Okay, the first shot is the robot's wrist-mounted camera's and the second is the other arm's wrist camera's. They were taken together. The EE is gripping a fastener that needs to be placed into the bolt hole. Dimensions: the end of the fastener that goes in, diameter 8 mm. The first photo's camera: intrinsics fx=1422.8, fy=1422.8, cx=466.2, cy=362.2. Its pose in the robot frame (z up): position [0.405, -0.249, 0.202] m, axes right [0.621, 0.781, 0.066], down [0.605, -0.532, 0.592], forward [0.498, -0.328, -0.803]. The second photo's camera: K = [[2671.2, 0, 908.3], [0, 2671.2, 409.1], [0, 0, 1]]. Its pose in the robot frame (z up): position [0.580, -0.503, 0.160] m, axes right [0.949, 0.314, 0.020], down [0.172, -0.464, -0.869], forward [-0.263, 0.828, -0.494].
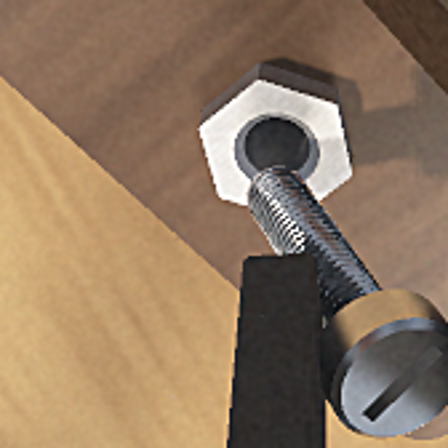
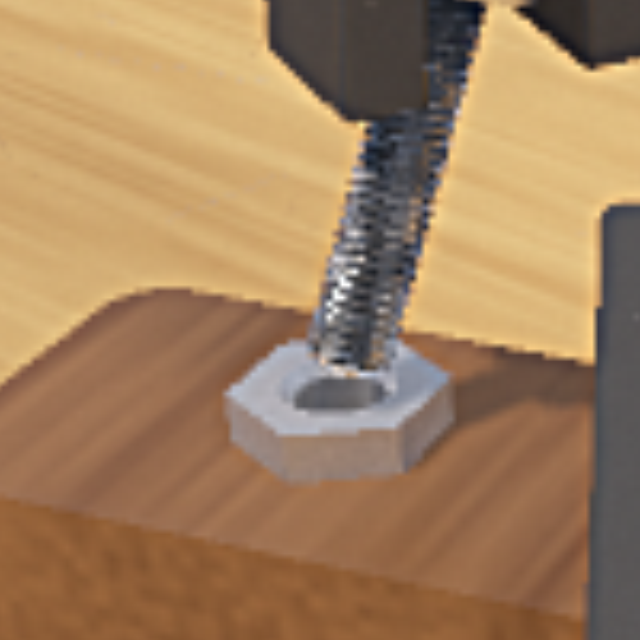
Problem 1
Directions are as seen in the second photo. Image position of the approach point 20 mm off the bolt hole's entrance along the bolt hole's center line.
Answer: (319, 188)
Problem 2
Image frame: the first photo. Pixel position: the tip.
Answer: (275, 193)
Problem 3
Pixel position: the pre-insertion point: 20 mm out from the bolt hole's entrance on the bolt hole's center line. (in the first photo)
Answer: (269, 233)
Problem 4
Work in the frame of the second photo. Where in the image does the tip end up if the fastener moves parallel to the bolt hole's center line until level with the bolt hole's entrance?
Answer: (351, 401)
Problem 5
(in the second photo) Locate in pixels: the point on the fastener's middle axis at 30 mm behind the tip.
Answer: (431, 48)
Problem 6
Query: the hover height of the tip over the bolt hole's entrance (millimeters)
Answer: 4.3 mm
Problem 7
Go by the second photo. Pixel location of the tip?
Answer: (347, 360)
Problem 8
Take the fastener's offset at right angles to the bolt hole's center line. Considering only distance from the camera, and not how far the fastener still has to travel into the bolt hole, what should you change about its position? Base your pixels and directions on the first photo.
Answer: Move it closer to the camera
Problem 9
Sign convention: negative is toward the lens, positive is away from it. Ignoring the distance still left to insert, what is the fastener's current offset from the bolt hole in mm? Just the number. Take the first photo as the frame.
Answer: 3.6
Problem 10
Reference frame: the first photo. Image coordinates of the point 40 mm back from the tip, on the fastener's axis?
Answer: (390, 366)
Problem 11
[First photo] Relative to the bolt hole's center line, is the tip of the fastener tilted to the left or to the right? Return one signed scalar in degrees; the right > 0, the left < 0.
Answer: -20
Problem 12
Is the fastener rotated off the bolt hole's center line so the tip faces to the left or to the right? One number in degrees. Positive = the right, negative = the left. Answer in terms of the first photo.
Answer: -20
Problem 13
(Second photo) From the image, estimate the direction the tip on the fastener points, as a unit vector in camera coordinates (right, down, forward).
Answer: [-0.31, 0.90, 0.30]
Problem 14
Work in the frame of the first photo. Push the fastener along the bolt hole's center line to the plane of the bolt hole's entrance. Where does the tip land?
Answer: (276, 176)
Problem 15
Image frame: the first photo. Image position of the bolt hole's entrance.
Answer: (276, 151)
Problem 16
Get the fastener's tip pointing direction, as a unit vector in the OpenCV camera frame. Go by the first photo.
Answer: [-0.40, -0.55, 0.73]
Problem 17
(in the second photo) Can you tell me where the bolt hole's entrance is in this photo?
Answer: (338, 384)
